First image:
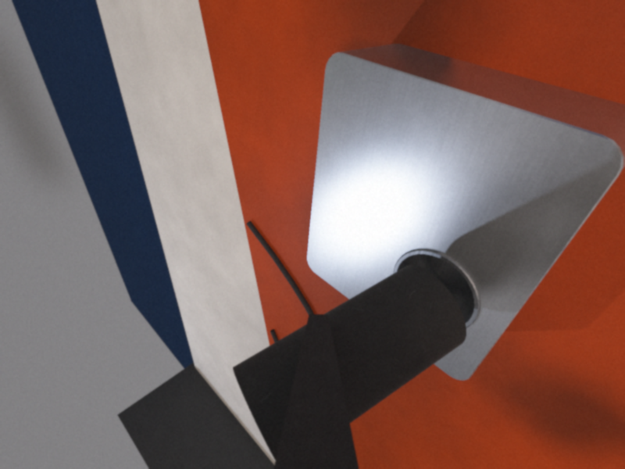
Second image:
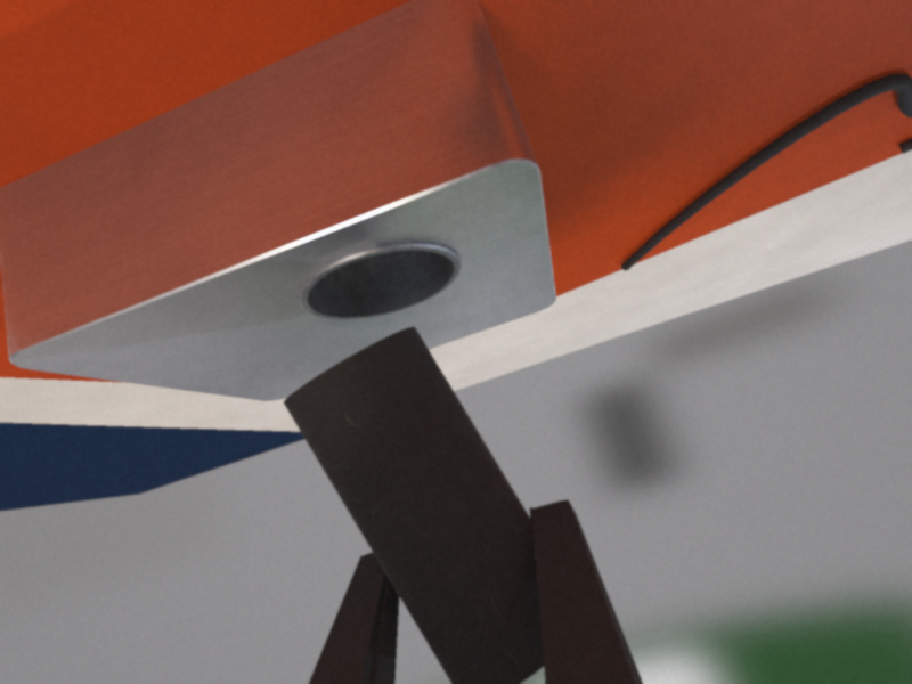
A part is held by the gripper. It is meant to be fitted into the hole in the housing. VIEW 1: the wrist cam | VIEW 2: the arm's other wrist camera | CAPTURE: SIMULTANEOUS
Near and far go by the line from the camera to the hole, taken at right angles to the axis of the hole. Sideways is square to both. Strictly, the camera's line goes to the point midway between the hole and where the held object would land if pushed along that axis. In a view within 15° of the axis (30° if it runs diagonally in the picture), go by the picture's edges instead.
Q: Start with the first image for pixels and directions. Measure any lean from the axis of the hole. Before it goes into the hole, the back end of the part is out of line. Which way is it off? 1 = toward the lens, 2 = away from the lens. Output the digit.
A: 2
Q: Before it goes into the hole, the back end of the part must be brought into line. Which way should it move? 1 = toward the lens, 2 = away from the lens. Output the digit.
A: 1
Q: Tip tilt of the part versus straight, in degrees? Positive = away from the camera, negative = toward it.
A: -15.7°
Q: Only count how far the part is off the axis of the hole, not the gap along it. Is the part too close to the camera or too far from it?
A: Too close
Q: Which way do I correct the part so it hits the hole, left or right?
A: left
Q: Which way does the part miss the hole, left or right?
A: right
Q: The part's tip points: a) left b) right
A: b
